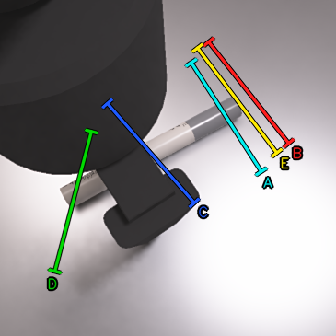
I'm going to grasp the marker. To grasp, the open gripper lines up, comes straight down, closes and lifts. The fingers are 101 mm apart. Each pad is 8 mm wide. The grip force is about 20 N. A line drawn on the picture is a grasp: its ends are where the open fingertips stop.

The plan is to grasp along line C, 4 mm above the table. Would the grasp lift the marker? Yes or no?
Yes
